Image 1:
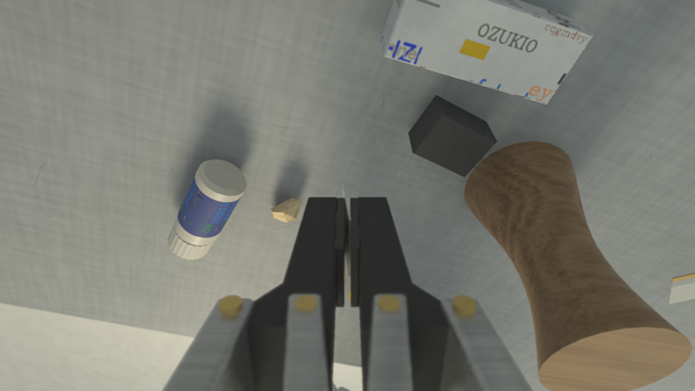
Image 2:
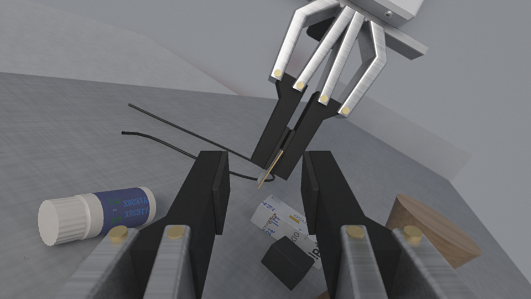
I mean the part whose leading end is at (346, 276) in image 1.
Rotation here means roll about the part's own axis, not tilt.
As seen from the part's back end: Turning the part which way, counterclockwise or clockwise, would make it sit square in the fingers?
clockwise
